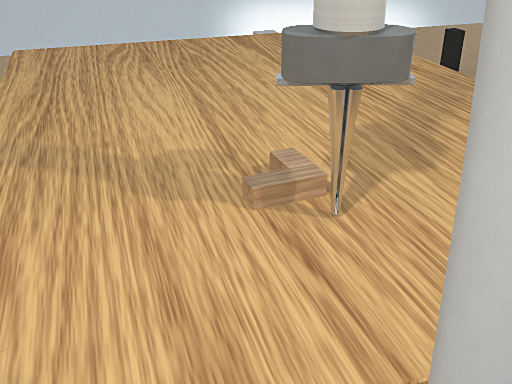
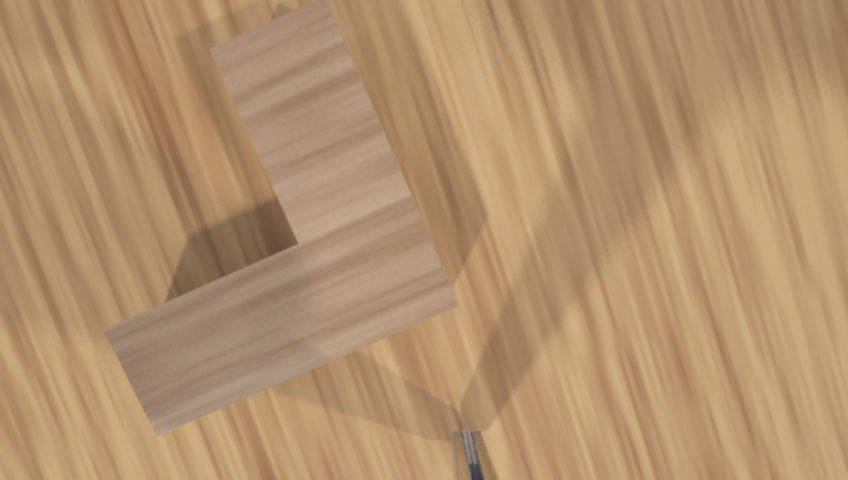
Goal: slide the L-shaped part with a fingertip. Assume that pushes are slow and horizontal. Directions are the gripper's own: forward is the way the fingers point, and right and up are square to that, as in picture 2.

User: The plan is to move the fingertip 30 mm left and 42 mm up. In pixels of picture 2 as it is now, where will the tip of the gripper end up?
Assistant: (345, 286)

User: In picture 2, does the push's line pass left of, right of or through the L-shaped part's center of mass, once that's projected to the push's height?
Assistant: Through it

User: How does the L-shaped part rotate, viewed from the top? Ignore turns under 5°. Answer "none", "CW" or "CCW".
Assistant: none

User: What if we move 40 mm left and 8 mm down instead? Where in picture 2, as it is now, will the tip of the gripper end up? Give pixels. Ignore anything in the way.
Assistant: (314, 477)

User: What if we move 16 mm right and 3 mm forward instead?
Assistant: (524, 437)
